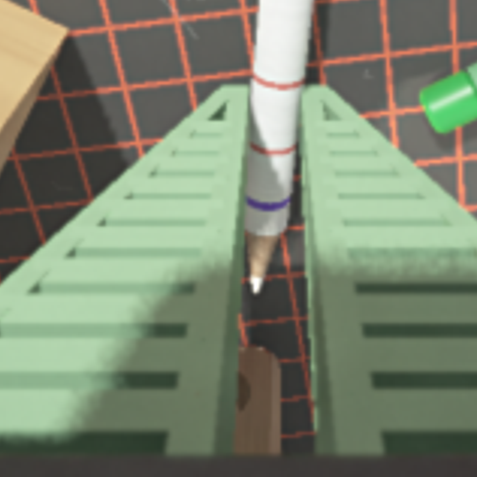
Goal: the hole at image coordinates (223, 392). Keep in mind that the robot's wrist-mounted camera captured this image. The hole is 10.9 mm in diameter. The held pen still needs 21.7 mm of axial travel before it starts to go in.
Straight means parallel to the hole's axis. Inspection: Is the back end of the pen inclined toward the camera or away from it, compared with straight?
The back end is inclined 2° away from the camera.
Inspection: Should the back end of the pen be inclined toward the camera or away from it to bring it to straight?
The back end should be inclined 2° toward the camera.
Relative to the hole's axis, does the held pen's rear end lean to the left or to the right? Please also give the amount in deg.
right, 5 deg
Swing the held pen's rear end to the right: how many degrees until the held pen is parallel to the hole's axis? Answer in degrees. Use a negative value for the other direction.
-5
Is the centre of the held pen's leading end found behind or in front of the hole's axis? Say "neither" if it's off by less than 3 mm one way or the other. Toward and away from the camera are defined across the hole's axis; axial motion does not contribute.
behind
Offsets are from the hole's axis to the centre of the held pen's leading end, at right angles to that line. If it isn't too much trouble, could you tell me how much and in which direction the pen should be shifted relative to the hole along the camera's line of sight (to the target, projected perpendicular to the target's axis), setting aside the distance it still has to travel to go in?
4.2 mm toward the camera
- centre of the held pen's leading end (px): [256, 290]
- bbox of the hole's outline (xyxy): [196, 368, 250, 418]
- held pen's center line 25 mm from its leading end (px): [267, 179]
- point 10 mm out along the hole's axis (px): [221, 355]
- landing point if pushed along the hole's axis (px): [257, 371]
